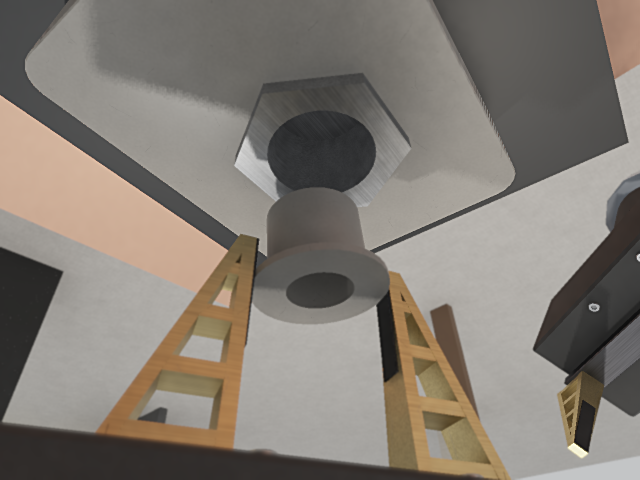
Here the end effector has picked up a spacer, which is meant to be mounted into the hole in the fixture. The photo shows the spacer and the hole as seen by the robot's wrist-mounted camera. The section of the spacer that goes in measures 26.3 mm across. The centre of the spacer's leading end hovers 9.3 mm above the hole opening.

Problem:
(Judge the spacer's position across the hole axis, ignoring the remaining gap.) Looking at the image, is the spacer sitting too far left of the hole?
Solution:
Yes
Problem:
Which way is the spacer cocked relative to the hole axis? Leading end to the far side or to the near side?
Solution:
near side
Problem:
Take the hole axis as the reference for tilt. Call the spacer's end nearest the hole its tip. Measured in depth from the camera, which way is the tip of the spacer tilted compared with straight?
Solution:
Toward the camera
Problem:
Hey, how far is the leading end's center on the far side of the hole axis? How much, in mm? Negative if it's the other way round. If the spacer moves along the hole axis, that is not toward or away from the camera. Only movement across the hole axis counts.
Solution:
+15
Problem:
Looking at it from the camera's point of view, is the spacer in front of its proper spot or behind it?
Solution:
behind
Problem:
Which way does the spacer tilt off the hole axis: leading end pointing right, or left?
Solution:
left
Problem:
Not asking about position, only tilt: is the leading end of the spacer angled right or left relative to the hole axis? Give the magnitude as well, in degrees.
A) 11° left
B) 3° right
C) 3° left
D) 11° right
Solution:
C
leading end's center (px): [312, 219]
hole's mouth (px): [321, 157]
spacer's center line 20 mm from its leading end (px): [319, 278]
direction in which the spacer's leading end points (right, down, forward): [-0.09, -0.79, 0.61]
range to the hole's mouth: 12.4 cm
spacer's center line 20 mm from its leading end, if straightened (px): [314, 277]
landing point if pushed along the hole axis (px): [312, 196]
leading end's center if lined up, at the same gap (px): [322, 180]
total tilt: 4°
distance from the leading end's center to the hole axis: 15 mm
